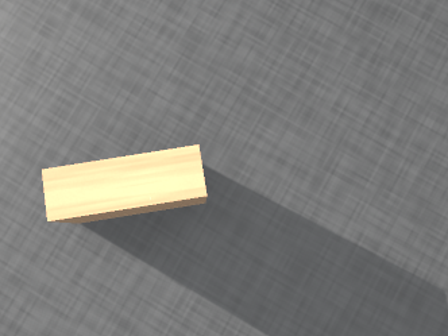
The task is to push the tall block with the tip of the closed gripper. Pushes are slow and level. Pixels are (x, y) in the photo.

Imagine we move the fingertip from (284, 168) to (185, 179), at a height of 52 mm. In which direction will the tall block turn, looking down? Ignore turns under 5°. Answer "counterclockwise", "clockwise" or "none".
none
